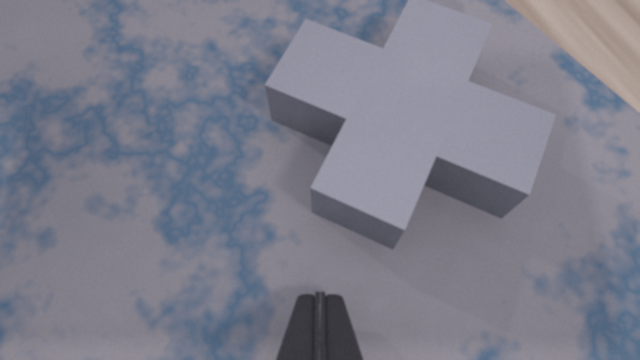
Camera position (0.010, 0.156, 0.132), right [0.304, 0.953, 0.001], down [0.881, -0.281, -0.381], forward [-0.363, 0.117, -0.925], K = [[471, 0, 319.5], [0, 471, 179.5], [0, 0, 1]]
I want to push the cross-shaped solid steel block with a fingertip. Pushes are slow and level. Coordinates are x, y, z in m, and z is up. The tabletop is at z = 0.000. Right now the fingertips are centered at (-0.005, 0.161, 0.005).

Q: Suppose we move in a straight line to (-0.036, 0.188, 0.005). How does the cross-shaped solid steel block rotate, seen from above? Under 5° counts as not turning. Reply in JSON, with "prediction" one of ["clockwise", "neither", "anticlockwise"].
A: {"prediction": "neither"}

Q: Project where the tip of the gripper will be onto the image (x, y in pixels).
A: (377, 174)

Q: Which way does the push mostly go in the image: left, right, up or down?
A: up

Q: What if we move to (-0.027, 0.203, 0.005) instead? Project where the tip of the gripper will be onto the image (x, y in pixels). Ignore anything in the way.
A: (434, 186)

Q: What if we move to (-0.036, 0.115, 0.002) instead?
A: (131, 250)
